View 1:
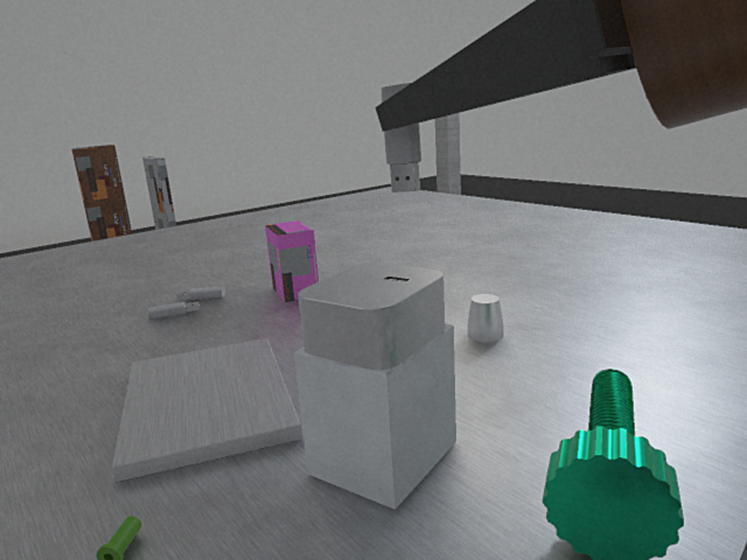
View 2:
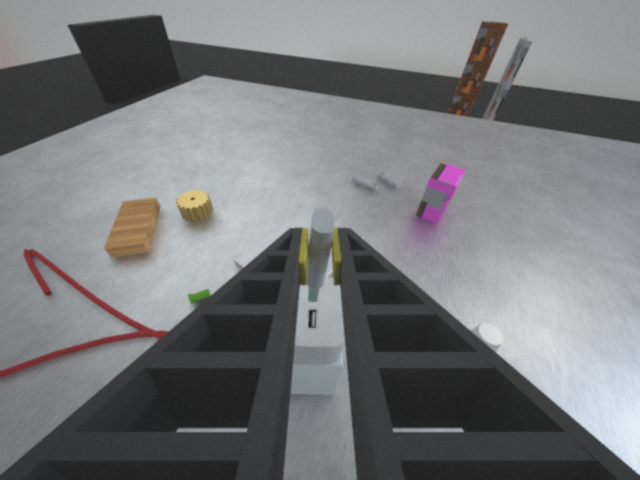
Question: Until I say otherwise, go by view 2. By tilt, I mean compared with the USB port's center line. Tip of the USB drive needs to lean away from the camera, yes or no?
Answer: Yes

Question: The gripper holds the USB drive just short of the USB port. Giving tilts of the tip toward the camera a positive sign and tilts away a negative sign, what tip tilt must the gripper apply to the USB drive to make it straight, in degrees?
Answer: -4°

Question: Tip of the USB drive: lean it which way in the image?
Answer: Right

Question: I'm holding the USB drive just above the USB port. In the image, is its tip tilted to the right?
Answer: No

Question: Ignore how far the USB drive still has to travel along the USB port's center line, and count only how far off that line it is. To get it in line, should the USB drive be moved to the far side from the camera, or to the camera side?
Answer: To the far side from the camera, 7.8 mm.
